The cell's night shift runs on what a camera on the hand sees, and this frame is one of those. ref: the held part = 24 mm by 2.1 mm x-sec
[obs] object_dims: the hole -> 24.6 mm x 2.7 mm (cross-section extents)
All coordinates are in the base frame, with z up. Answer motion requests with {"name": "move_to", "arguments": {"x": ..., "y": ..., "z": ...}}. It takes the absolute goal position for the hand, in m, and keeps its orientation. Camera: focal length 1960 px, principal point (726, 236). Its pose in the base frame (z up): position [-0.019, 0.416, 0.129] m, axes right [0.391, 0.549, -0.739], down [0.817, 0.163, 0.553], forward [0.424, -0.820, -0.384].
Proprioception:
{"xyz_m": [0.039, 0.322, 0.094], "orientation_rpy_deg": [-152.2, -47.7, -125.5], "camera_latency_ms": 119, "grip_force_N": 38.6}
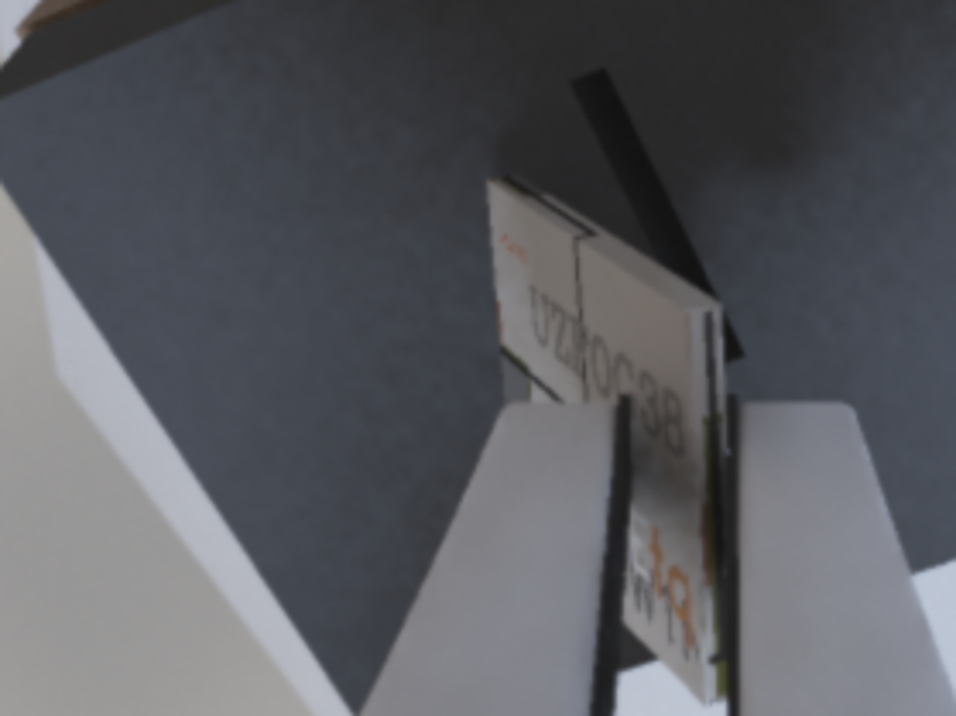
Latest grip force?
38.6 N
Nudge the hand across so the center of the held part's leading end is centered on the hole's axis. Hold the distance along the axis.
{"name": "move_to", "arguments": {"x": 0.037, "y": 0.329, "z": 0.084}}
